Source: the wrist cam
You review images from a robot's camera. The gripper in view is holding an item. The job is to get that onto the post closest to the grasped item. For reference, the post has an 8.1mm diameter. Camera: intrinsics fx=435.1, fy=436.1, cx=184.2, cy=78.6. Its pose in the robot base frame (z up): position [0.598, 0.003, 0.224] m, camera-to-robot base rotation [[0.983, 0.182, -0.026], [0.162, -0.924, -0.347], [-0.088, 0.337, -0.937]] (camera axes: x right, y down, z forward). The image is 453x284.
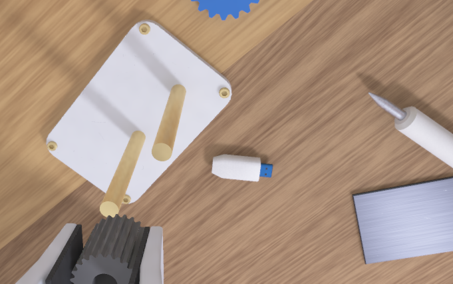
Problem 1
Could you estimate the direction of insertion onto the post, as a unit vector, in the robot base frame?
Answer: [0.00, 0.00, -1.00]

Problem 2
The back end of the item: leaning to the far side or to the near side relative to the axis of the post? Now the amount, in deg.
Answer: near side, 6°

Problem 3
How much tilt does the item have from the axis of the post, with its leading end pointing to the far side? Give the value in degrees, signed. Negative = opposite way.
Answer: 6

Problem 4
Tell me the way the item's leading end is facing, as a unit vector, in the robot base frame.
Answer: [0.01, -0.11, -0.99]

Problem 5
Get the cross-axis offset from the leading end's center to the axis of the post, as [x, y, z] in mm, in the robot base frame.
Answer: [-8.8, -0.1, 0.0]

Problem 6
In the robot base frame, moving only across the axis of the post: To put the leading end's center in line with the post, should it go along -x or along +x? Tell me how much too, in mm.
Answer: -x, 8.8 mm

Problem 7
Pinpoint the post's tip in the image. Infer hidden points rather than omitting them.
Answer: [109, 209]

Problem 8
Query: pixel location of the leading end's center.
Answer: [120, 241]

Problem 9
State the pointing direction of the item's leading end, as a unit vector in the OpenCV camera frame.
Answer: [0.08, -0.23, 0.97]

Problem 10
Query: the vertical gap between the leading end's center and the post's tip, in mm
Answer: 16.9 mm

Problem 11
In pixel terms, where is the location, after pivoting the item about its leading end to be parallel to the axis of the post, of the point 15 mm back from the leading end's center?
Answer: [111, 271]

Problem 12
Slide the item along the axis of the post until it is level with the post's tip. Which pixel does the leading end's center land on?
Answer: [130, 213]

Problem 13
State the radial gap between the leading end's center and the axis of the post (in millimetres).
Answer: 8.8 mm
